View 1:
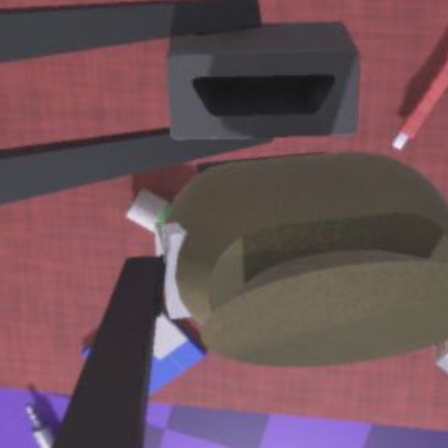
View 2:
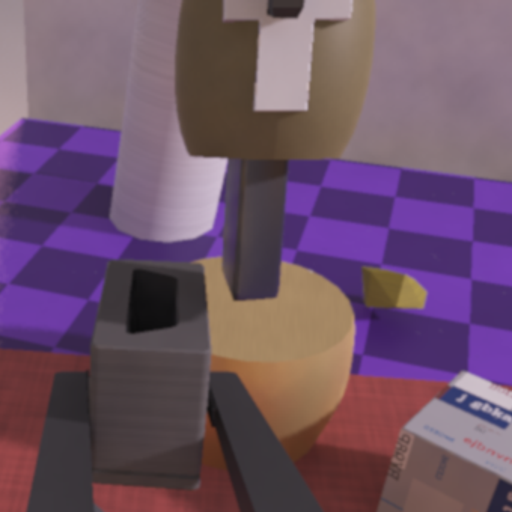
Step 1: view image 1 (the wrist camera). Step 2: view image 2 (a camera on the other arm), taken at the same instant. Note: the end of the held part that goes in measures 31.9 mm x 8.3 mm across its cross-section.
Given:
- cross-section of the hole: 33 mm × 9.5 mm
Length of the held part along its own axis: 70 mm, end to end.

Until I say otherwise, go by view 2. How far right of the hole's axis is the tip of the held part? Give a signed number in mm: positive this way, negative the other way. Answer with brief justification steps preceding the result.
Tip at (248, 285), hole at (153, 299)
Gap along the axis ≈ 4.0 mm
Pushed straight in, it lands at (246, 305)
Its miss has a component of 93.3 px right
Scale that way ≈ 5.31 px/mm
Offset = 93.3 / 5.31 = 17.6 mm
Answer: 17.6

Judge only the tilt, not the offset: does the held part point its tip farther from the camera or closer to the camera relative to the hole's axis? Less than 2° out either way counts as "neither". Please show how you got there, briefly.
If it were straight, the held part would be seen about 69° from end-on
It's seen about 80° from end-on
Its tail end leans 80 - 69 = 11° farther from the camera, so its tip points closer to the camera
Answer: Closer

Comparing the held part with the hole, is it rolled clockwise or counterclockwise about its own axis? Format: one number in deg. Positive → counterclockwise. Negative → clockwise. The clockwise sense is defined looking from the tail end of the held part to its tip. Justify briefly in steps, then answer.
Across its tip, its midline runs from (227, 285) to (270, 286)
Matched to the hole, that would run from (227, 285) to (270, 286)
So it's rolled about 0°
Answer: 0

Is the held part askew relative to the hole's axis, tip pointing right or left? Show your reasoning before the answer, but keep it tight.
Tip at (248, 285)
30 mm back along its center line: (259, 119)
If it were straight, that would be at (266, 122)
The difference has a component of 5.4 px left
At about 5.86 px/mm, that's 5.4 / 5.86 = 0.9 mm
Its tail end leans asin(0.9 / 30) = 2° that way, so its tip points right
Answer: Right

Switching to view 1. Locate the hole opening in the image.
(263, 95)

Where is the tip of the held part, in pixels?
(261, 172)

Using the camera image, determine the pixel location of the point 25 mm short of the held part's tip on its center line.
(288, 213)

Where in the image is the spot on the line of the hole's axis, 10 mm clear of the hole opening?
(265, 109)

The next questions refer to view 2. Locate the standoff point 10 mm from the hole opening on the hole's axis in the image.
(156, 249)

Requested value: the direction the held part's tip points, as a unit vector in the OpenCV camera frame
[0.00, 0.96, 0.27]

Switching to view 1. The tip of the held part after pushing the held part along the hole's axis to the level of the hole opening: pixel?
(260, 166)

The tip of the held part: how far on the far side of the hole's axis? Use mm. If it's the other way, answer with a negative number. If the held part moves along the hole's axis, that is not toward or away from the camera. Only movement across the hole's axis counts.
17.3

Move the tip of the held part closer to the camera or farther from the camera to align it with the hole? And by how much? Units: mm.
17.3 mm closer
